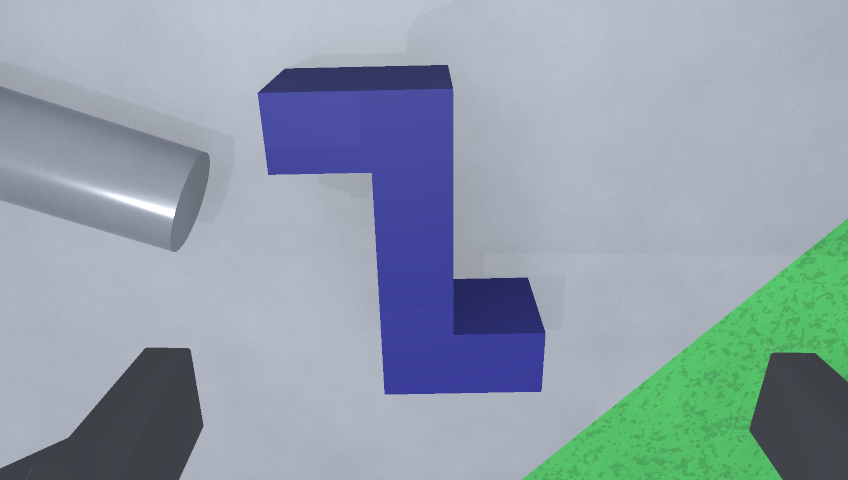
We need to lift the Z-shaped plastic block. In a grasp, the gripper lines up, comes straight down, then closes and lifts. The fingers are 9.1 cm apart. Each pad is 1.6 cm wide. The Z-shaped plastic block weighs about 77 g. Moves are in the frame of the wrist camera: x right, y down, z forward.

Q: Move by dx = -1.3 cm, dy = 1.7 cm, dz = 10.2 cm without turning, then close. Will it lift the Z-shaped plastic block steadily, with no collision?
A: No
